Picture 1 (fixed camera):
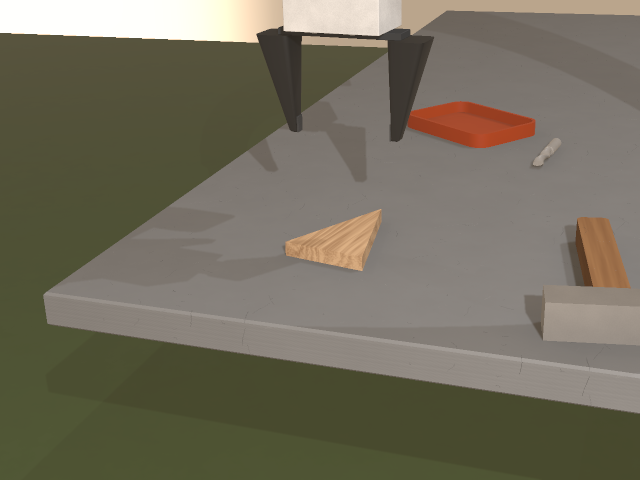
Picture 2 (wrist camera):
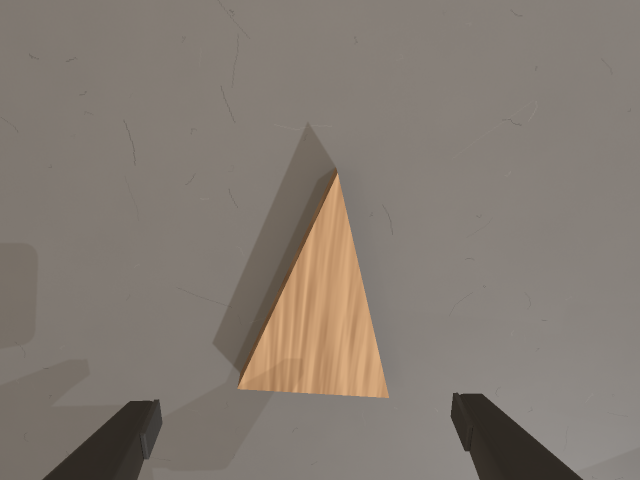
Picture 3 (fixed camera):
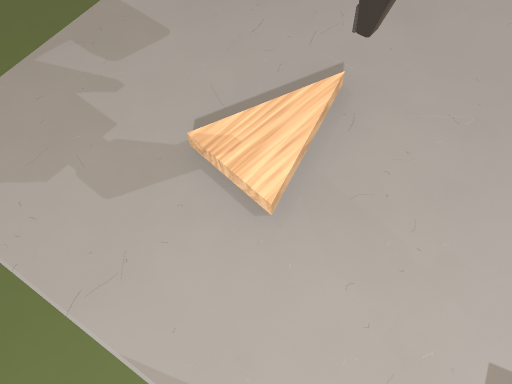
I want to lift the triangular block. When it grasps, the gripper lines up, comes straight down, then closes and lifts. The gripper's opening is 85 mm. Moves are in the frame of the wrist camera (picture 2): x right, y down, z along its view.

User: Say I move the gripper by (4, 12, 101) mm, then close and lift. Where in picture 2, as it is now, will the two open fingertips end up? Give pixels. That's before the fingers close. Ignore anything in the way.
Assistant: (235, 364) and (406, 361)

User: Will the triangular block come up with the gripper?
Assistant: Yes

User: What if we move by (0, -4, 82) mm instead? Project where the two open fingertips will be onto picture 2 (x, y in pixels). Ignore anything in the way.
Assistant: (218, 340) and (404, 337)

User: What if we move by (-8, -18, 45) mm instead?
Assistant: (178, 323) and (400, 319)
